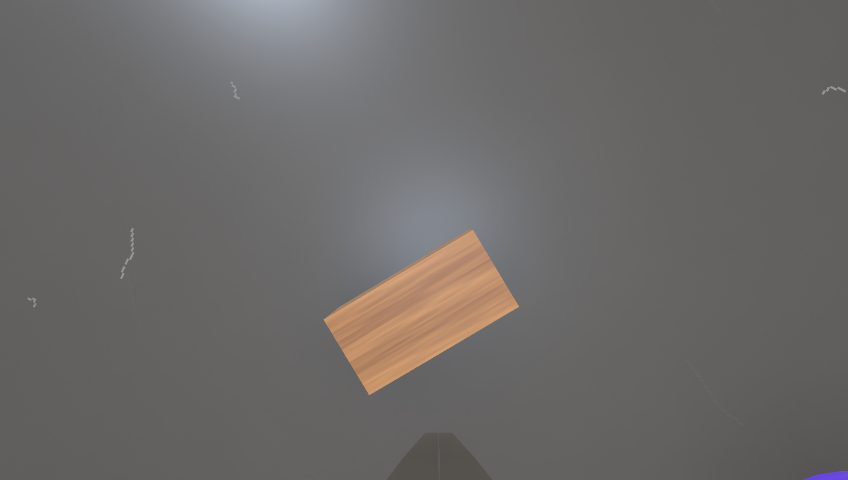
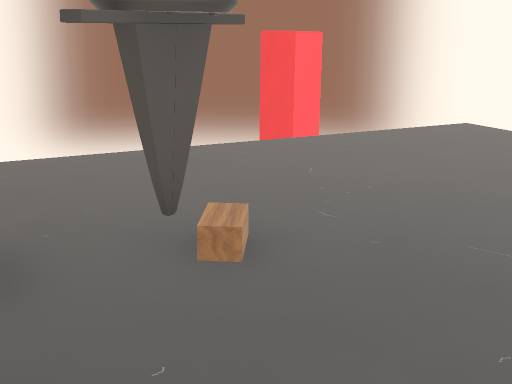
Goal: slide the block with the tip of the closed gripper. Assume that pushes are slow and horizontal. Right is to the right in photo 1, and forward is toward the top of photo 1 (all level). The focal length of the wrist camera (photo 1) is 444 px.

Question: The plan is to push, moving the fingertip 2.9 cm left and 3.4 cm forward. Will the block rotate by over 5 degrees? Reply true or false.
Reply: true

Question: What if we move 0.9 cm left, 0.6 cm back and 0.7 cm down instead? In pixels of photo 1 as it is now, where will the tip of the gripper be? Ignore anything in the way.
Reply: (407, 445)

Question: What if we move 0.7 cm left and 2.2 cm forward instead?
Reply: (414, 358)
